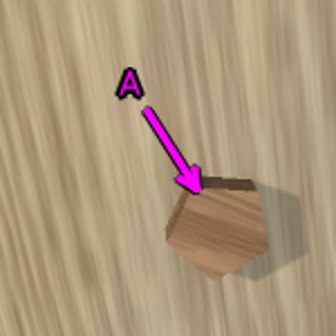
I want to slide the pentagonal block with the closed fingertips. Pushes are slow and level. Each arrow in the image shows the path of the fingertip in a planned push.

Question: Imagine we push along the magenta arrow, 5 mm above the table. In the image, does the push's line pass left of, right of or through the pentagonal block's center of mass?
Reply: Through it

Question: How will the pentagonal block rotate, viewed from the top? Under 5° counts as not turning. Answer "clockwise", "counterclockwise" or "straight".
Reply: straight
